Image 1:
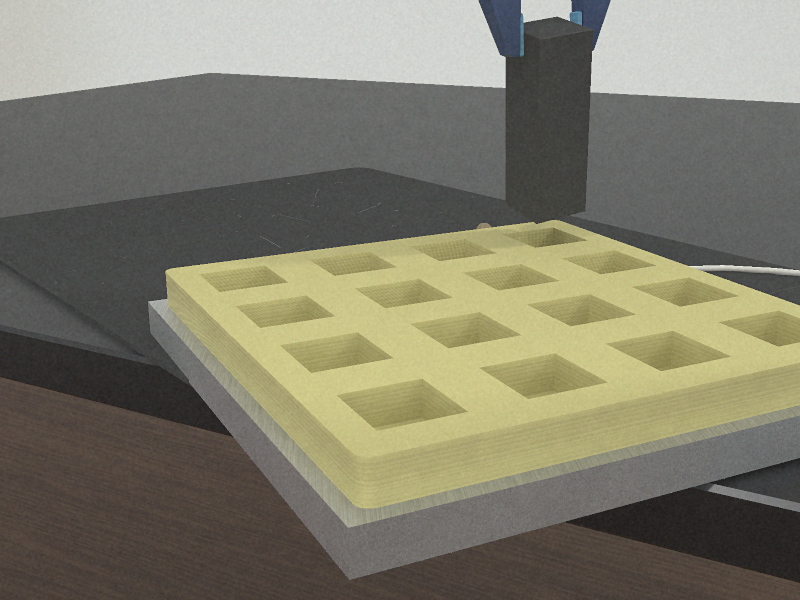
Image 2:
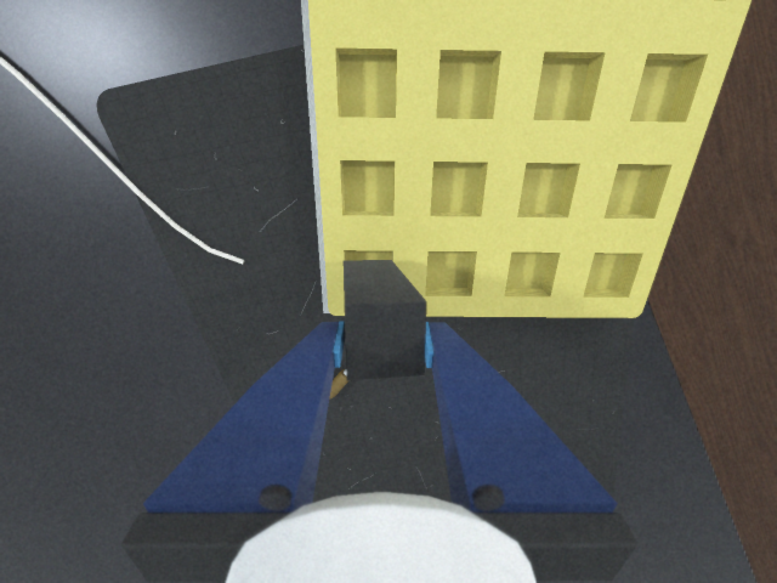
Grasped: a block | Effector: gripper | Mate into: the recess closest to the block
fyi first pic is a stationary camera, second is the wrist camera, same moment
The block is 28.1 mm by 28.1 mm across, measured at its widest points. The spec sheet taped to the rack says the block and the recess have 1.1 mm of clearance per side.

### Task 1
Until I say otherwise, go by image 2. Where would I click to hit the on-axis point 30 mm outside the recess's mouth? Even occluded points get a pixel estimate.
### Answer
[366, 293]
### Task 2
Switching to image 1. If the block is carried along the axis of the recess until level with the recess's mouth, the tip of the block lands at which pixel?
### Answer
[543, 237]
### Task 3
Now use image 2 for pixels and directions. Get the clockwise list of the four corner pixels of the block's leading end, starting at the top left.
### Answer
[343, 261], [390, 260], [390, 304], [345, 306]
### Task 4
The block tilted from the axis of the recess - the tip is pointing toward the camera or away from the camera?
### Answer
Away
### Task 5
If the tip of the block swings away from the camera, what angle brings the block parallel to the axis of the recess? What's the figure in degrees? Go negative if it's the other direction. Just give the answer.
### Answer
-10
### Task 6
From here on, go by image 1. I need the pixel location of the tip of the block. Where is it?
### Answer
[544, 208]
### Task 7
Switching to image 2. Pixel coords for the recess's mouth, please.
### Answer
[368, 273]
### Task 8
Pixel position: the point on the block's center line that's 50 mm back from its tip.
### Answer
[375, 308]
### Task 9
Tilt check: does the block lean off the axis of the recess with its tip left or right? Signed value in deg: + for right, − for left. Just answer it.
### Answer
-6
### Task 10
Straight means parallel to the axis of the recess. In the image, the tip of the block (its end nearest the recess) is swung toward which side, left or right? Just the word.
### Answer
left
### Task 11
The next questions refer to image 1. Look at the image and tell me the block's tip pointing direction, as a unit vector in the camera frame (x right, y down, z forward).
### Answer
[0.05, 0.88, 0.48]
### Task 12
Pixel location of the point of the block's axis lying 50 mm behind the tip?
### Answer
[547, 109]
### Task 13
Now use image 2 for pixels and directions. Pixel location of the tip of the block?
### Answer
[367, 283]
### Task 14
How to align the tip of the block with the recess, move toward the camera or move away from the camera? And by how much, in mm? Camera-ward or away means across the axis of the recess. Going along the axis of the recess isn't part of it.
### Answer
Toward, 0.5 mm
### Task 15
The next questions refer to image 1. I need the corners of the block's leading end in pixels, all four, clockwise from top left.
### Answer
[506, 204], [552, 192], [584, 211], [536, 224]
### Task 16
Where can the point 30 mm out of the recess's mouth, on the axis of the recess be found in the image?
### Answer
[546, 177]
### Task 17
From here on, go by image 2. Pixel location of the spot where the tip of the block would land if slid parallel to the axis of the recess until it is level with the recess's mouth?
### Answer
[368, 274]
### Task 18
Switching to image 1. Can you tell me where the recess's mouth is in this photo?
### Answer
[544, 237]
